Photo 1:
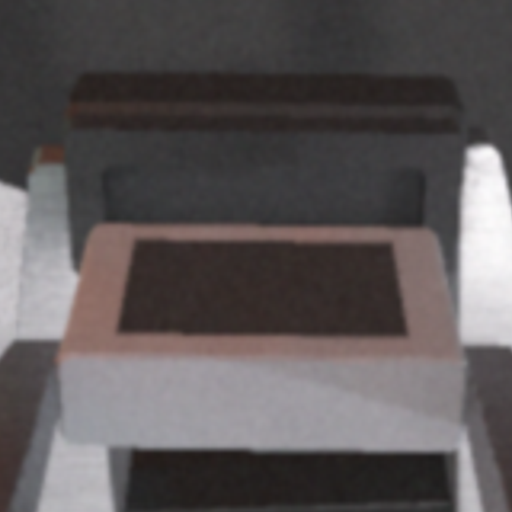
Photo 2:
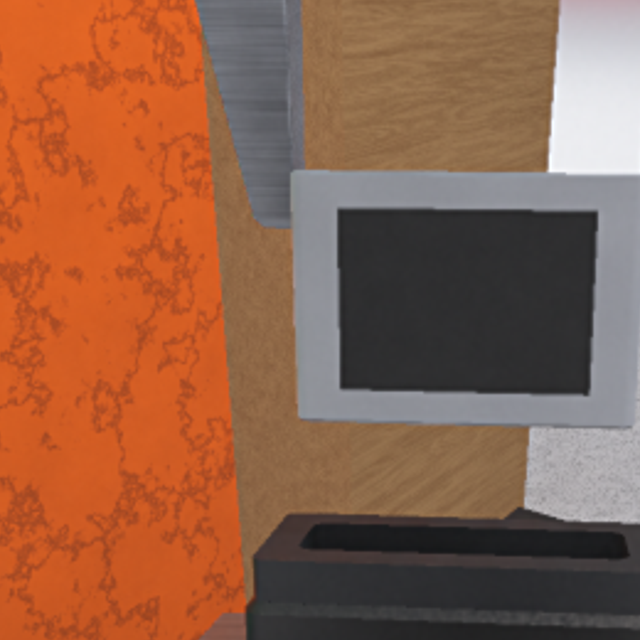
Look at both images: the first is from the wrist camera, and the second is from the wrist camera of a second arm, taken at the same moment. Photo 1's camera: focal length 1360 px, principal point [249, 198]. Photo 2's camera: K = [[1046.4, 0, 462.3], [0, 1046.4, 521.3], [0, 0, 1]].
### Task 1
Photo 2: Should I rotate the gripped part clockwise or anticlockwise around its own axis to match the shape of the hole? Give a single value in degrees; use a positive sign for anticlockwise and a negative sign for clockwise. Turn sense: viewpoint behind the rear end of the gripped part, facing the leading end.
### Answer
0
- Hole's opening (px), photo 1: [263, 207]
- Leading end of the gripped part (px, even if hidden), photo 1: [263, 266]
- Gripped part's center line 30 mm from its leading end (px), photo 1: [261, 378]
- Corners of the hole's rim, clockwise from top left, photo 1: [101, 163], [427, 167], [421, 250], [105, 246]
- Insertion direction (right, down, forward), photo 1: [0.01, -0.43, 0.90]
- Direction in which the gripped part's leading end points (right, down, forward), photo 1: [0.01, -0.43, 0.90]
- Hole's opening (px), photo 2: [465, 540]
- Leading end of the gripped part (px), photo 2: [466, 417]
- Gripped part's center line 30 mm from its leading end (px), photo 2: [469, 217]
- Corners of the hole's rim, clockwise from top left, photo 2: [315, 522], [623, 532], [631, 560], [295, 549]
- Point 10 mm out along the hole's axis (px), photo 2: [465, 480]
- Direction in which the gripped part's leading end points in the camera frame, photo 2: [-0.01, 0.96, 0.28]
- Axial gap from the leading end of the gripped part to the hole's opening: 20.1 mm
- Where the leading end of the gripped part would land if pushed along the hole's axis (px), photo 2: [465, 540]
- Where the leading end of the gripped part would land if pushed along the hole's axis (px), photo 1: [263, 207]
